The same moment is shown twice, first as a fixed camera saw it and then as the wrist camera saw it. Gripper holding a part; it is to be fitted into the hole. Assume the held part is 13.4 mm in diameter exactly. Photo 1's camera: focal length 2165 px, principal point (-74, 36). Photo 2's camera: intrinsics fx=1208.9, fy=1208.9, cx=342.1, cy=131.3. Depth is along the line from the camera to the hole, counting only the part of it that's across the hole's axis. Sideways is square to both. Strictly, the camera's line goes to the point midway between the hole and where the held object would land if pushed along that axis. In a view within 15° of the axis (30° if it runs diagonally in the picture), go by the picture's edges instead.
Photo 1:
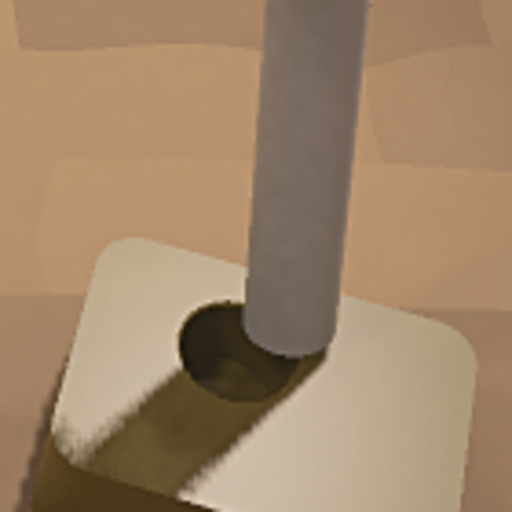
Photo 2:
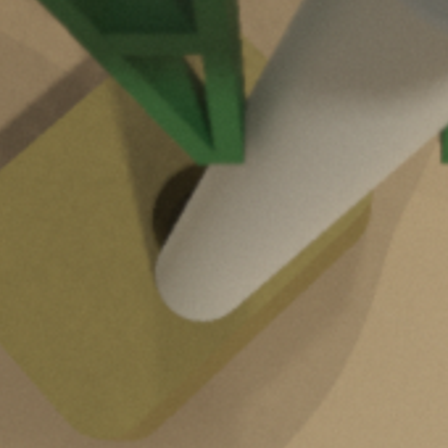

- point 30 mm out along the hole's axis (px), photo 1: (284, 224)
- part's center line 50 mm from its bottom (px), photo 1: (313, 46)
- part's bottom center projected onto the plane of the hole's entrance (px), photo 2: (203, 275)
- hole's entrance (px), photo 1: (237, 351)
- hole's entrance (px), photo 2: (208, 216)
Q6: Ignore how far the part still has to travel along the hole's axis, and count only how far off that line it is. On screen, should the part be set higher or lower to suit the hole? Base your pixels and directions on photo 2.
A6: higher
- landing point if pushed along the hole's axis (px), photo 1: (287, 330)
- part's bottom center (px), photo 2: (202, 274)
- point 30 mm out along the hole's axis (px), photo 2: (182, 168)
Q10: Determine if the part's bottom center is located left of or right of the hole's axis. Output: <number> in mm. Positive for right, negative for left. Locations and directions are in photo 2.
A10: 0
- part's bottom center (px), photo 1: (289, 323)
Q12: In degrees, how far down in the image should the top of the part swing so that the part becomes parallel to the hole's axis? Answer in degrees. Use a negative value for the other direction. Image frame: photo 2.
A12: 1
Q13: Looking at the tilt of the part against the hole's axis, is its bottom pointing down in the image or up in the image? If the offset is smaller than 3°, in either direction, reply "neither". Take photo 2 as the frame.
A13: neither
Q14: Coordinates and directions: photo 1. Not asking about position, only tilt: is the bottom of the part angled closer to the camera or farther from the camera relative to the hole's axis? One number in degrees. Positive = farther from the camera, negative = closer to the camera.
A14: -8
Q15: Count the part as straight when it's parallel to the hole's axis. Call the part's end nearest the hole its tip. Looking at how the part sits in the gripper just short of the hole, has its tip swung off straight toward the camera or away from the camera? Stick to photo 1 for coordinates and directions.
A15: Its tip has swung 8° toward the camera.
